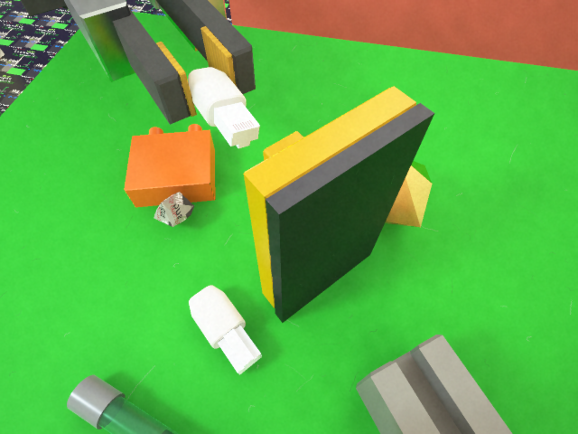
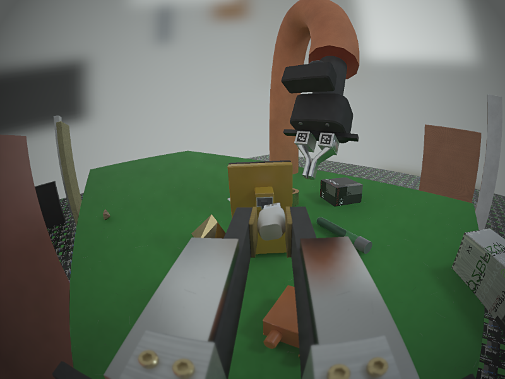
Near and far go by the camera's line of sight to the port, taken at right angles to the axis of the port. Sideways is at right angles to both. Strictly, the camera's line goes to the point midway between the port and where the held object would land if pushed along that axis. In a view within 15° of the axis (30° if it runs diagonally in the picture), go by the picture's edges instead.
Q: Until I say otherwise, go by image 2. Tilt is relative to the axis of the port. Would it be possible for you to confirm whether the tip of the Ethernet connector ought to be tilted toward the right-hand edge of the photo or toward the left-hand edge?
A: It ought to be tilted toward the left-hand edge.
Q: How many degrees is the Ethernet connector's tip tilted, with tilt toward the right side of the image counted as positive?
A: 6°
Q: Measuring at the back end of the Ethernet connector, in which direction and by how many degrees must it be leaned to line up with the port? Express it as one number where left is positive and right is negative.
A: -6°
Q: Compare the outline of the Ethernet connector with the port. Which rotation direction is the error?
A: Counterclockwise
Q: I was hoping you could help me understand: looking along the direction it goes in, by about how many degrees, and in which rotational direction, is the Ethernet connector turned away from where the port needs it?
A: 11° counterclockwise
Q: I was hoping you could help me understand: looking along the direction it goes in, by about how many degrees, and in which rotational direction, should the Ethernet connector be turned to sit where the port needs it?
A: 11° clockwise
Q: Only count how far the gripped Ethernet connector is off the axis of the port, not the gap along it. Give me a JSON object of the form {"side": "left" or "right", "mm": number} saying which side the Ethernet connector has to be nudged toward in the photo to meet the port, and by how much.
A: {"side": "left", "mm": 5.3}
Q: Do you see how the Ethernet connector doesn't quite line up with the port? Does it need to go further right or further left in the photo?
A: It needs to go further left.
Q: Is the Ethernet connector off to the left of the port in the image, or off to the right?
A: It's off to the right.
